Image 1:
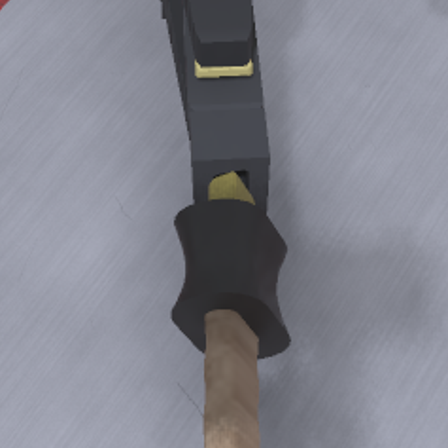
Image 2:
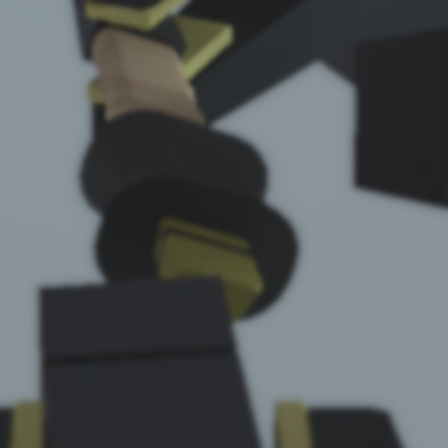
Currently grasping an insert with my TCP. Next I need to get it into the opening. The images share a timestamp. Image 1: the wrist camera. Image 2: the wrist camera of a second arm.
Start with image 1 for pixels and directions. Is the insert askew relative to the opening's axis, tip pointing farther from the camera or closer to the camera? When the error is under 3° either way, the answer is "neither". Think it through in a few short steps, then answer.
Tip at [231, 188]
30 mm back along its center line: [232, 424]
If it were straight, that would be at [251, 420]
The difference has a component of 3.2 px farther from the camera
At about 3.99 px/mm, that's 3.2 / 3.99 = 0.8 mm
Its rear end leans asin(0.8 / 30) = 2° that way, so its tip points closer to the camera
Answer: neither

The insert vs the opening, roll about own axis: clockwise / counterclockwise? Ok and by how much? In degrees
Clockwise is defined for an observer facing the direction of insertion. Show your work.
Across its tip, its midline runs from [219, 190] to [244, 185]
Matched to the opening, that would run from [218, 188] to [245, 188]
So it's rolled about 22° counterclockwise
Answer: counterclockwise, 22°

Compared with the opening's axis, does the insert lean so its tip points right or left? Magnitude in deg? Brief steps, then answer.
Tip at [231, 188]
30 mm back along its center line: [232, 424]
If it were straight, that would be at [251, 420]
The difference has a component of 20.0 px left
At about 9.4 px/mm, that's 20.0 / 9.4 = 2.1 mm
Its rear end leans asin(2.1 / 30) = 4° that way, so its tip points right
Answer: right, 4°

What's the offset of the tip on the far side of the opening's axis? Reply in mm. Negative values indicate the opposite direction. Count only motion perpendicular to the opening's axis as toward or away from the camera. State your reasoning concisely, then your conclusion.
Image 1: tip at [231, 188], opening at [231, 190]
Image 2: tip at [212, 297], opening at [129, 337]
Let g be the gap along the axis, d the offset away from image 1's camera, and s the offset to the right in image 1
s ≈ 0.1 mm
In image 1 it looks -0.2 mm out along the axis: 0.82 g + 0.58 d = -0.2
In image 2 it looks 6.7 mm across the axis (right is positive): -0.98 d + 0.19 s = 6.7
Solving: g = 4.6 mm, d = -6.8 mm
Answer: -6.8
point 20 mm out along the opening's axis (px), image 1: [243, 328]
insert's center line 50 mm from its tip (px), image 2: [129, 36]
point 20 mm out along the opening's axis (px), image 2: [106, 187]
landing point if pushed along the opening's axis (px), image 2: [221, 335]
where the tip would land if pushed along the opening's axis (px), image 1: [229, 158]
